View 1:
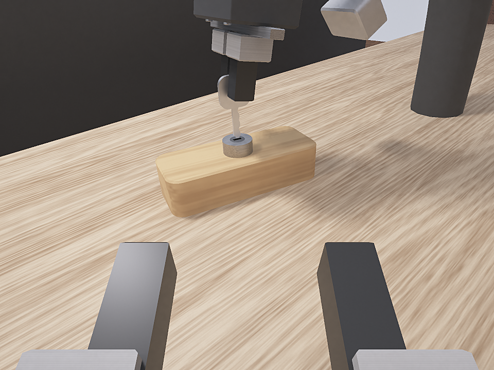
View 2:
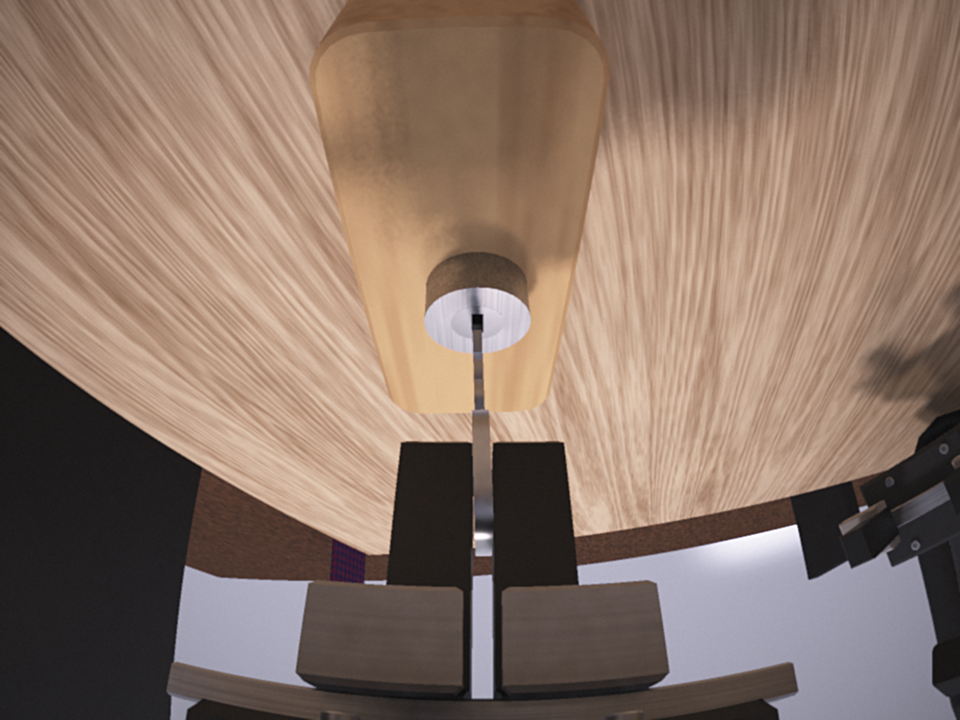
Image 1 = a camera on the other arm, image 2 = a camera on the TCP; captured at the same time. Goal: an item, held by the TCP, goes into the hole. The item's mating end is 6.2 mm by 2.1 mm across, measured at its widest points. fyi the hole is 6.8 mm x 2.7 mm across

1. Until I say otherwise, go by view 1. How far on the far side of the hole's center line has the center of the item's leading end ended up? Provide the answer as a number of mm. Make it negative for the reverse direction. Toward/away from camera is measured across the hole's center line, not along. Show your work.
View 1: tip at [237, 137], hole at [237, 139]
View 2: tip at [476, 326], hole at [477, 323]
Let g be the gap along the axis, d the offset away from view 1's camera, and s the offset to the right in view 1
s ≈ 0.2 mm
In view 1 it looks 1.2 mm out along the axis: 0.91 g + 0.41 d = 1.2
In view 2 it looks -0.2 mm across the axis (right is positive): -0.92 d + 0.39 s = -0.2
Solving: g = 1.2 mm, d = 0.3 mm
Final answer: 0.3
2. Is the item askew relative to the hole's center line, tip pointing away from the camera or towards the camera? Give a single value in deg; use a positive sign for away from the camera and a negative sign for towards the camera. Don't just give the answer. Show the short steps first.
If it were straight, the item would be seen about 66° from end-on
It's seen about 66° from end-on
Its back end leans 66 - 66 = 0°
Final answer: 0
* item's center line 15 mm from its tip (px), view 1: [236, 119]
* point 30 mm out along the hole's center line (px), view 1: [234, 102]
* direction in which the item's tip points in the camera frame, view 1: [0.05, 0.85, 0.53]
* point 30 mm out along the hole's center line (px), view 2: [480, 444]
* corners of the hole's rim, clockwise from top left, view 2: [471, 313], [483, 313], [483, 332], [471, 332]
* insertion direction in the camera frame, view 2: [-0.03, -0.83, 0.56]
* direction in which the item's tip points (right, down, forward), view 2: [-0.03, -0.83, 0.56]
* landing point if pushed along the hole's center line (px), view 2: [476, 322]
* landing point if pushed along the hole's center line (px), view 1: [237, 139]
